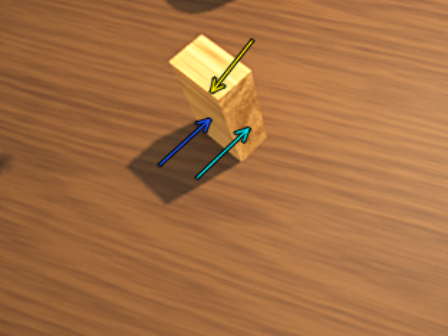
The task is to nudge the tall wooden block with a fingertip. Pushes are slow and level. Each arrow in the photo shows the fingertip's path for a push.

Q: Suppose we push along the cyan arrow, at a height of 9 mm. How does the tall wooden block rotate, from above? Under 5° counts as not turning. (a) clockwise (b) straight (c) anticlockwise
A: c
